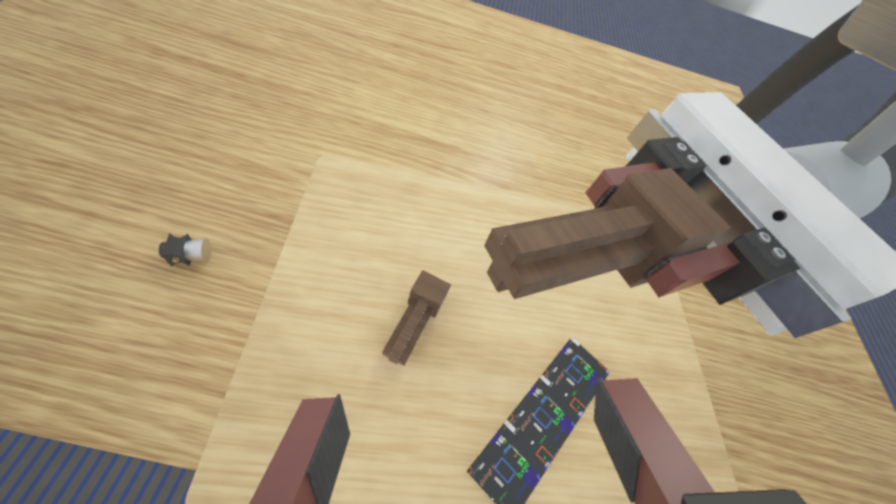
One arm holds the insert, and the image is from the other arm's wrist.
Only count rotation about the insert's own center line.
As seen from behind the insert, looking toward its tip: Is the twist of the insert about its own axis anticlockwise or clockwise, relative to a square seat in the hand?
clockwise
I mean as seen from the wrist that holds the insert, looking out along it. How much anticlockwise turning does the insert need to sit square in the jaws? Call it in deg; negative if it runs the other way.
4
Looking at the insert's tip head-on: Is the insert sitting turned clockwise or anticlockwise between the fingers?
anticlockwise
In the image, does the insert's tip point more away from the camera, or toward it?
toward
